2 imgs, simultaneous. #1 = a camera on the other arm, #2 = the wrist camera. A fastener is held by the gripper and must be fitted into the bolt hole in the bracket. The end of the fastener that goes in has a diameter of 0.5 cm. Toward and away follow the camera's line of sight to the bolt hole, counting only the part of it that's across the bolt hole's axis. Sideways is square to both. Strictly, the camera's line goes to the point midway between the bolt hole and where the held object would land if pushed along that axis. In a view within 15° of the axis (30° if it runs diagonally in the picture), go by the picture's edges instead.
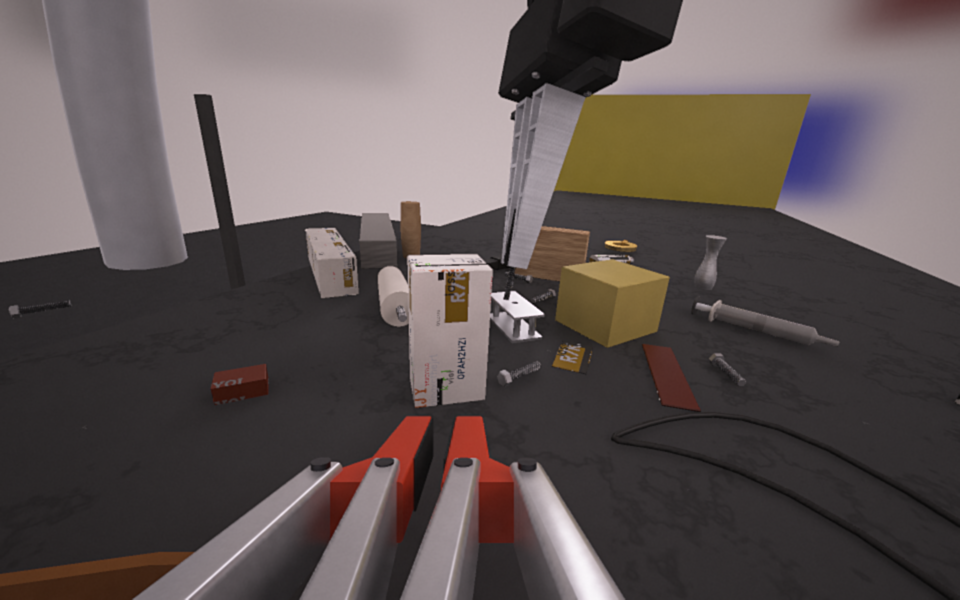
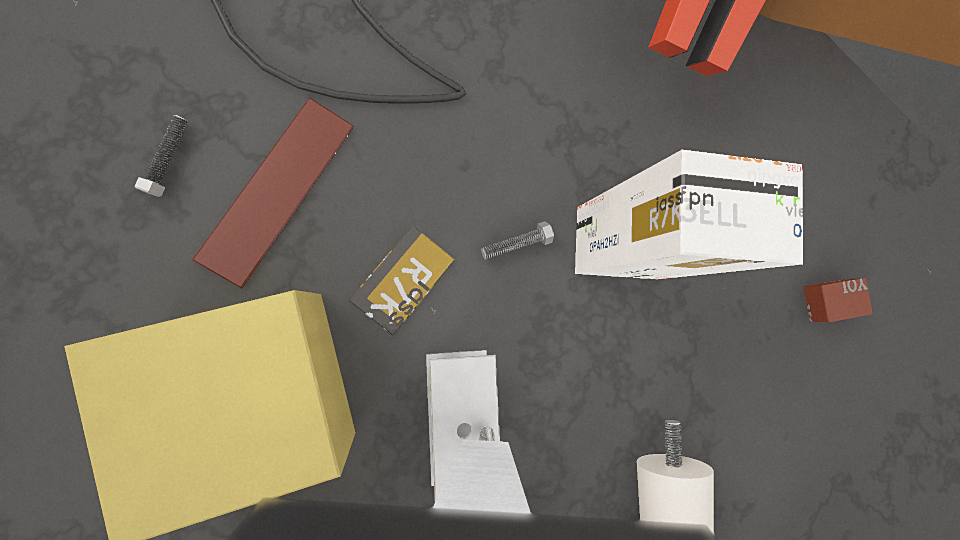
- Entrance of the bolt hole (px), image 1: (515, 302)
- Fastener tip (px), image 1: (506, 299)
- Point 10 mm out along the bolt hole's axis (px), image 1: (516, 289)
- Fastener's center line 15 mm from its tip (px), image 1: (510, 279)
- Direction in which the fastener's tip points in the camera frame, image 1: [-0.19, 0.97, 0.15]
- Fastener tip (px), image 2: (486, 432)
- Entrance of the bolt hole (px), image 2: (464, 430)
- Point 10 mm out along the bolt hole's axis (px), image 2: (468, 439)
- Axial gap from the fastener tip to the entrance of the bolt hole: 2.6 mm
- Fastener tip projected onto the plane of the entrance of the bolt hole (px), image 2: (485, 430)
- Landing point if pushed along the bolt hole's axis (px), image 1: (505, 303)
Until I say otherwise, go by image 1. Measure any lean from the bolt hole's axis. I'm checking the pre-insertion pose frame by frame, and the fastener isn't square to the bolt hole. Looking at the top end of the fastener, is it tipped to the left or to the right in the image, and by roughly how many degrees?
To the right, about 7°
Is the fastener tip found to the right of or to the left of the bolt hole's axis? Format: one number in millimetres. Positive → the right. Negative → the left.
-6.7
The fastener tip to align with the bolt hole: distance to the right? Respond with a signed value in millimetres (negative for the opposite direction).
+6.7
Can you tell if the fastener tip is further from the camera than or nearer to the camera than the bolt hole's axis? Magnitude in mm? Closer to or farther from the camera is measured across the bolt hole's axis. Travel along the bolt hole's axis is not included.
2.6 mm nearer
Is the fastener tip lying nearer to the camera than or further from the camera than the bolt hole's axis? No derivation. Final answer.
Nearer
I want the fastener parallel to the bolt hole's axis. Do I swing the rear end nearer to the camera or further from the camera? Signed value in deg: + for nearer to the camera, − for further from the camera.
+13
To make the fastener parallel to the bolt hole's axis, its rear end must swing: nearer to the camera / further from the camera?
Nearer
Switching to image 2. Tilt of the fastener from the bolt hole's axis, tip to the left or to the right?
Right
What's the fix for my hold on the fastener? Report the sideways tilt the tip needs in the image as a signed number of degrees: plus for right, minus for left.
-15°
